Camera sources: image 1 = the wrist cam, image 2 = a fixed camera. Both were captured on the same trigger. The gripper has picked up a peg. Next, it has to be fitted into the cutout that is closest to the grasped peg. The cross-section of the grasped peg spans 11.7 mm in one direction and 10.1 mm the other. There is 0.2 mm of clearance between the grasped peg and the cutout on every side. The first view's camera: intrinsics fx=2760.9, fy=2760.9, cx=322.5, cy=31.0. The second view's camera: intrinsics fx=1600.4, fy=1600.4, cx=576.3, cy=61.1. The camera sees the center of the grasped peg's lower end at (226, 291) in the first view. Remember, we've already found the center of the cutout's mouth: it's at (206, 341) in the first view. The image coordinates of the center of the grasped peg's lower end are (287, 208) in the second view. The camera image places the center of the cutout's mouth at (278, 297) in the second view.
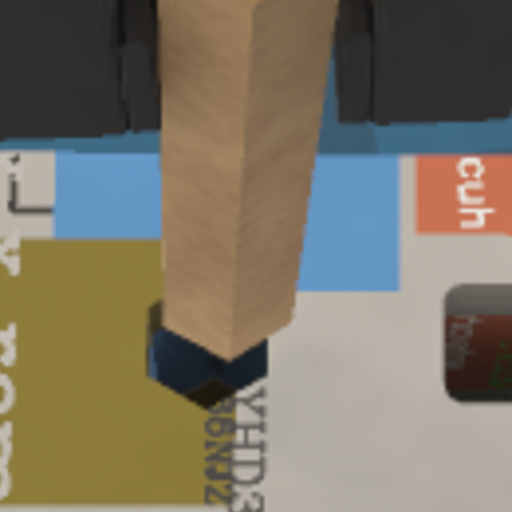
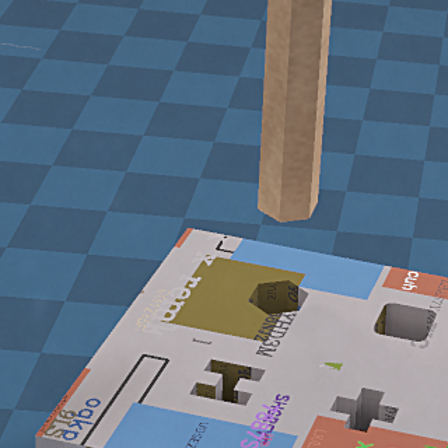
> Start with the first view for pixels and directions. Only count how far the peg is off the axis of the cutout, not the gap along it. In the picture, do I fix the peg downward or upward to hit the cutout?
Fix it upward in the picture.
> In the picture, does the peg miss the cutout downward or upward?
It misses downward in the picture.
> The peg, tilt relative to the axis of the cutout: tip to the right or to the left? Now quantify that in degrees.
left, 2°
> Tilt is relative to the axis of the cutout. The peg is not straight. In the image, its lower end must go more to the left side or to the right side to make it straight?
right
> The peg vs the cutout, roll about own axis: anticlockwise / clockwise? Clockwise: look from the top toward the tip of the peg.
anticlockwise
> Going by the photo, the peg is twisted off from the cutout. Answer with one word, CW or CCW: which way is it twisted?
CCW
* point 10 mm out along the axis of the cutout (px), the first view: (204, 310)
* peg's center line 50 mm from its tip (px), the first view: (239, 69)
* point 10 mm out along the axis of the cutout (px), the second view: (279, 255)
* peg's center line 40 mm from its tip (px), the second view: (298, 23)
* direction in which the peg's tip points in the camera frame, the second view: [-0.13, 0.88, 0.46]
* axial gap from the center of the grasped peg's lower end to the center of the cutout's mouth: 22.8 mm
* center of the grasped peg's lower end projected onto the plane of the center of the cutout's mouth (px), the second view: (284, 304)
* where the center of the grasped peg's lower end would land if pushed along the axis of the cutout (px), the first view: (229, 364)
